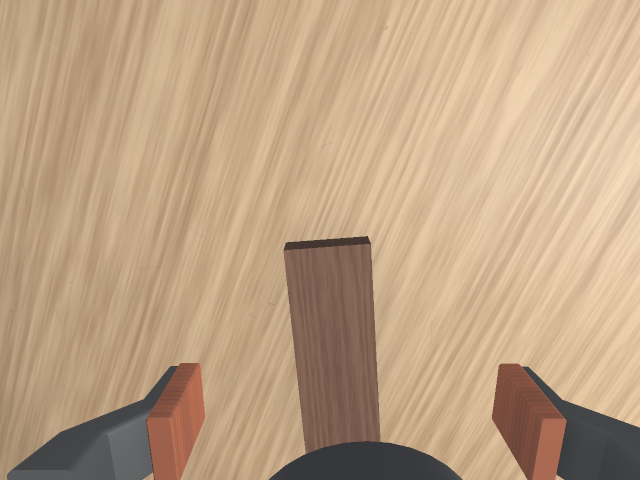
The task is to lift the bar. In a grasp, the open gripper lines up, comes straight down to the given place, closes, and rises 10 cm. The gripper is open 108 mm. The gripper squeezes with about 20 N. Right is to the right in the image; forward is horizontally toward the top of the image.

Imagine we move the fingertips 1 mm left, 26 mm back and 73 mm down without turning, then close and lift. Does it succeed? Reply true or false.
true
